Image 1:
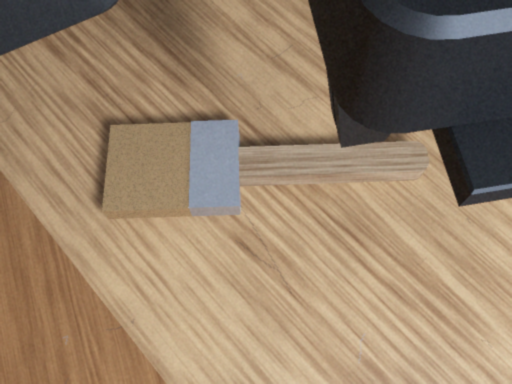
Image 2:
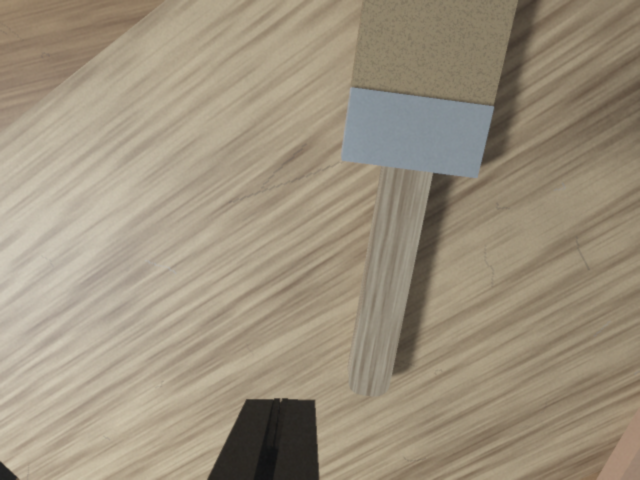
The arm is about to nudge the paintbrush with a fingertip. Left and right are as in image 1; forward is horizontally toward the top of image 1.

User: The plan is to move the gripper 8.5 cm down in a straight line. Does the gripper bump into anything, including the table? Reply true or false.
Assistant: false
